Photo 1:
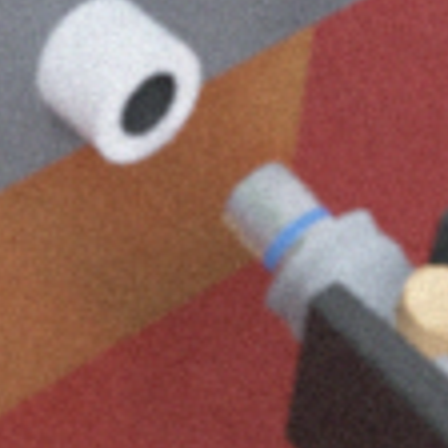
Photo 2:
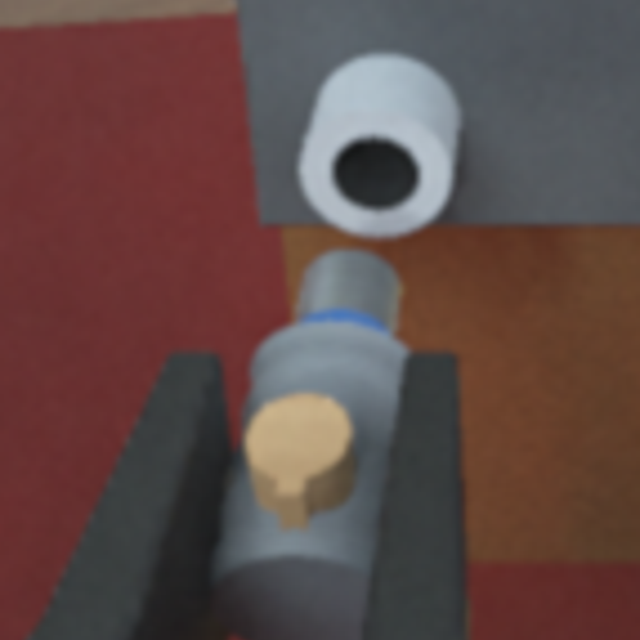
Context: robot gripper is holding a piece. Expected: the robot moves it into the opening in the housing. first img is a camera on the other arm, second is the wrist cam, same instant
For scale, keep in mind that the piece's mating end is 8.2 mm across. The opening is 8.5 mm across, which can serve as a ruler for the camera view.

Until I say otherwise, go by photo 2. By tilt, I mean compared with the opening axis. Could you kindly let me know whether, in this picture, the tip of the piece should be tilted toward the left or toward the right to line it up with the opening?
The tip should be tilted toward the right.
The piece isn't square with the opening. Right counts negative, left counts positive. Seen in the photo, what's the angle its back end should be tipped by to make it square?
2°
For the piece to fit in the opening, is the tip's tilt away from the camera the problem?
No
